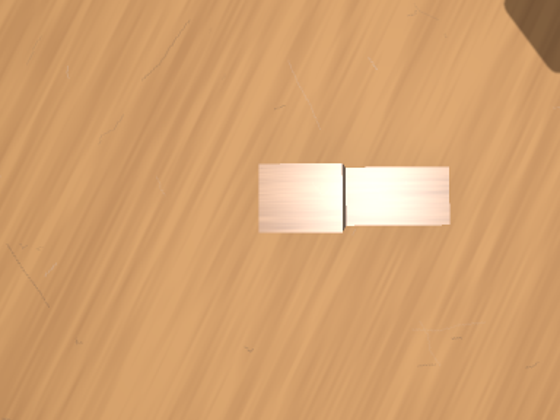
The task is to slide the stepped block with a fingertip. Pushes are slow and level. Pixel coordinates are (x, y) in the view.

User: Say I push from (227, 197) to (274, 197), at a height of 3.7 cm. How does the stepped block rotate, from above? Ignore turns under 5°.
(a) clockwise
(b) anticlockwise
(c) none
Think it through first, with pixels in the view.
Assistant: In the view, it goes mostly right.
The center of mass is at (328, 196).
The push's line passes through the center of mass.
Pushing right, through the center of mass, slides it with almost no turn.
Answer: c
